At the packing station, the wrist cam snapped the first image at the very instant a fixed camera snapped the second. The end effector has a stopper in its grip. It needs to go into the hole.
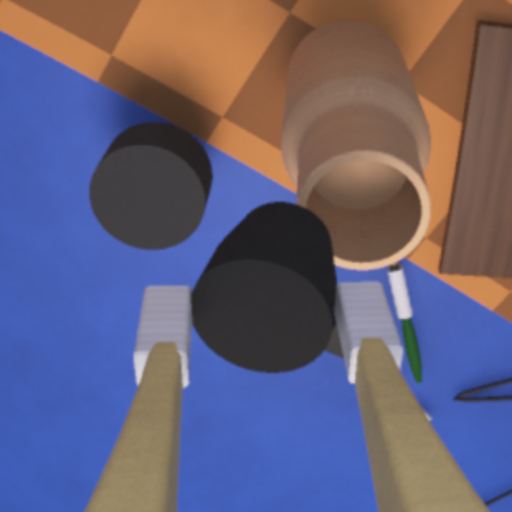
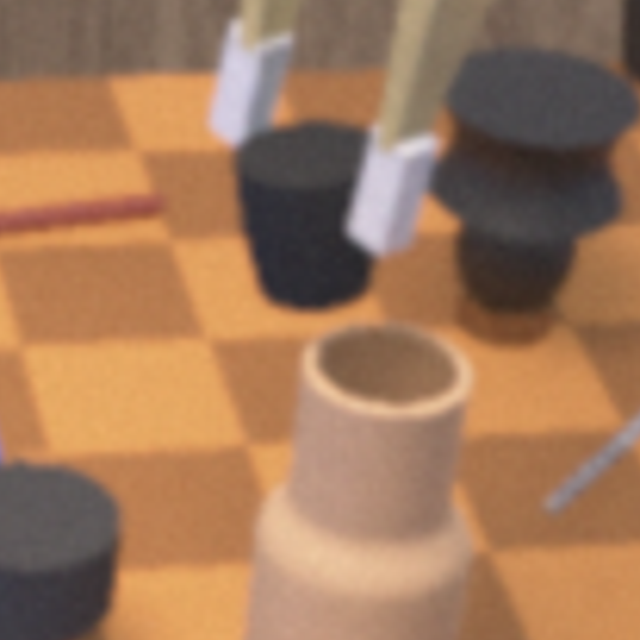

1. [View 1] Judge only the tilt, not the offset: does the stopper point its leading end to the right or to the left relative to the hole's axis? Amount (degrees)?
right, 8.1 degrees
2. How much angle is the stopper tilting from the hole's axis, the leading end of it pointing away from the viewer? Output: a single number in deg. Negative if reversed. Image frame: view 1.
-2.6
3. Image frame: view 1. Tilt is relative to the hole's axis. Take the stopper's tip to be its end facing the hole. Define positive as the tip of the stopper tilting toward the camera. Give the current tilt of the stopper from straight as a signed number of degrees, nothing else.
2.6
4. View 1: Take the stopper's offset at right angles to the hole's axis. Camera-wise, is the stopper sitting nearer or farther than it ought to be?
farther
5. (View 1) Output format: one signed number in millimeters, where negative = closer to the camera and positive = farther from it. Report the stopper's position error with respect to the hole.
2.1
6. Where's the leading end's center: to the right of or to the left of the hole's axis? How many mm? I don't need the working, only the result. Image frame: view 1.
left, 18.7 mm
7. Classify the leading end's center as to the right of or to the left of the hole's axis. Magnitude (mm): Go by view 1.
left, 18.7 mm
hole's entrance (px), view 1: (363, 213)
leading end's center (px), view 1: (284, 242)
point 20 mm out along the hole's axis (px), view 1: (368, 258)
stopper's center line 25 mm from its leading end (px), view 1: (262, 309)
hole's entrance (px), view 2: (387, 366)
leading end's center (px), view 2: (314, 286)
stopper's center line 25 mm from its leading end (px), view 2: (310, 168)
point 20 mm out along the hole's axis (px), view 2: (399, 276)
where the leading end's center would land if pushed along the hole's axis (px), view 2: (309, 329)
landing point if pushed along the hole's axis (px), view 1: (286, 222)
